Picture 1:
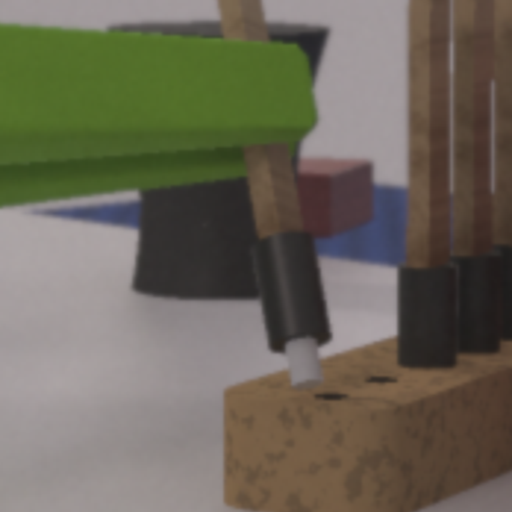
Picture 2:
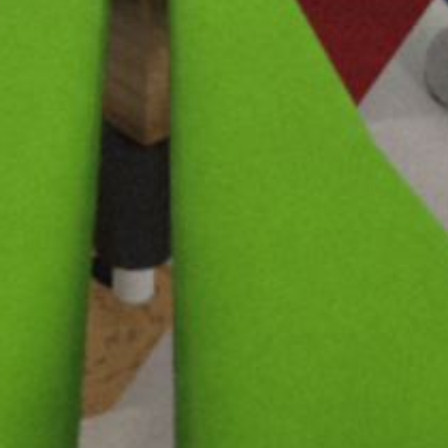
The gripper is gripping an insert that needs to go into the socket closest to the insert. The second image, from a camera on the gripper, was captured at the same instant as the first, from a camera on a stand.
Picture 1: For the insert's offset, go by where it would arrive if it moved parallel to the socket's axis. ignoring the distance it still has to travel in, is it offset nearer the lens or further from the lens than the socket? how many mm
nearer the lens, 4.1 mm
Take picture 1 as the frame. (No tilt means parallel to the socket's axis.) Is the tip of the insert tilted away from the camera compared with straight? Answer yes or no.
no
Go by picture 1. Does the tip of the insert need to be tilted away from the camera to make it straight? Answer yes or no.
yes
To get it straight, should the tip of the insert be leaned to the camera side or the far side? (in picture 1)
Lean it 27° to the far side.
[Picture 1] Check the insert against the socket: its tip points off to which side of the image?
Right
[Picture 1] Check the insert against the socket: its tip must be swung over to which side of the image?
Left
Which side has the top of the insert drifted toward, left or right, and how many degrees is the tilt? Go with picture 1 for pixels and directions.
Left, 10°
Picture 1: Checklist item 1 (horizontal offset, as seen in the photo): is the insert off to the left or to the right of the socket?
Left
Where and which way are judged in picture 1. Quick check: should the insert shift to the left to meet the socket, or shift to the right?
It should shift to the right.
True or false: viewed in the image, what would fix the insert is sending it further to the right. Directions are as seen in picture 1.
True
